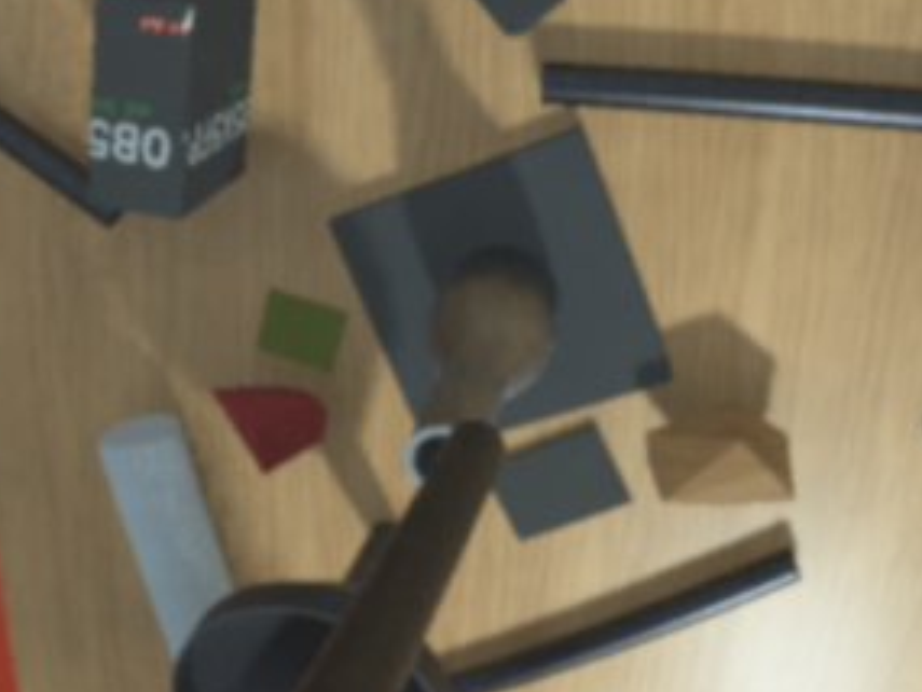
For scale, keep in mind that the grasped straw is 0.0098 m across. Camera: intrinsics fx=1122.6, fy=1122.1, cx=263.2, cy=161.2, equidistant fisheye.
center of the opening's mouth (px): (442, 461)
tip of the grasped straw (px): (475, 448)
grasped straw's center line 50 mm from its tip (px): (393, 609)
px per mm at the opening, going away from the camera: 4.9
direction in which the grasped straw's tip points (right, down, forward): [0.36, -0.16, 0.92]
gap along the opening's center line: 12.2 mm
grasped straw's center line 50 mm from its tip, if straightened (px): (409, 638)
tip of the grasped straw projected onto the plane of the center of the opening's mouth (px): (486, 414)

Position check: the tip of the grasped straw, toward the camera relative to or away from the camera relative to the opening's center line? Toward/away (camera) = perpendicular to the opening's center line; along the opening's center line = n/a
toward

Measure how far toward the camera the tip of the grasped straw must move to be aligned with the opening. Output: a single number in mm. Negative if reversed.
-11.6

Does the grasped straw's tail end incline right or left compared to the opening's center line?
left

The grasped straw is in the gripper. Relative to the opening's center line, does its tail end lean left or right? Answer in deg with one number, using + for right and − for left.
-4

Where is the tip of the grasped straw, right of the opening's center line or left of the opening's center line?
right

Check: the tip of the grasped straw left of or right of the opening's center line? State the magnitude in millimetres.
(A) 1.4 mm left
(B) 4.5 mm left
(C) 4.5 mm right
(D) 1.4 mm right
C

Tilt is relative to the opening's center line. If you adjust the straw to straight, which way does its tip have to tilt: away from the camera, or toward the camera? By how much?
Toward the camera, 4 degrees

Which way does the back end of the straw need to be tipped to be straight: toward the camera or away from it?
The back end needs to be tipped away from the camera.
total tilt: 5°
